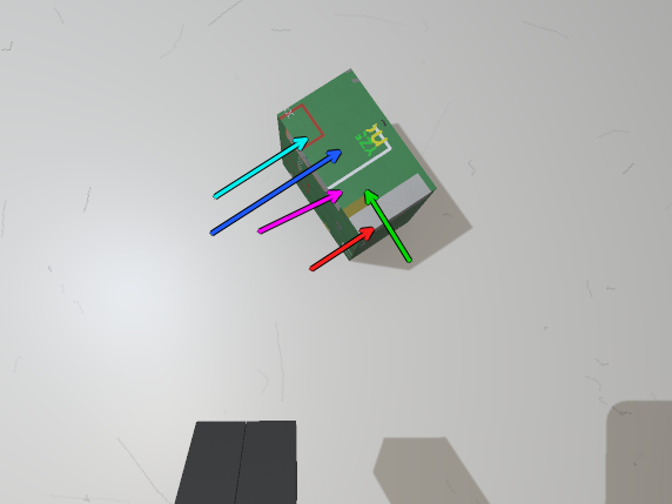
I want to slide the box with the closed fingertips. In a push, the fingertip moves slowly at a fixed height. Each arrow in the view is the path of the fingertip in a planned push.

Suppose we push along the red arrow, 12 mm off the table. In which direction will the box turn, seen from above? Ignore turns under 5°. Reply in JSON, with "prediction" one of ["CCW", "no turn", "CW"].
{"prediction": "CCW"}
